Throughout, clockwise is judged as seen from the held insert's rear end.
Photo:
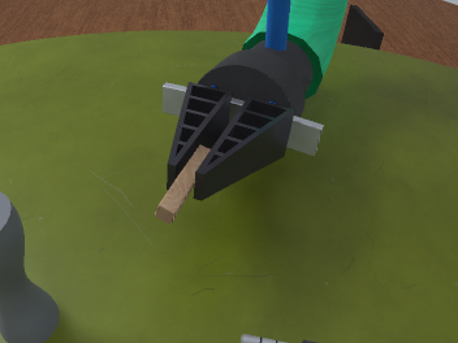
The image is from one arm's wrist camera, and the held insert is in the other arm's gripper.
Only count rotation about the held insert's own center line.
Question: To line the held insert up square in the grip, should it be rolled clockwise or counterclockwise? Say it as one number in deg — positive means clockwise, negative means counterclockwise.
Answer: +15.2
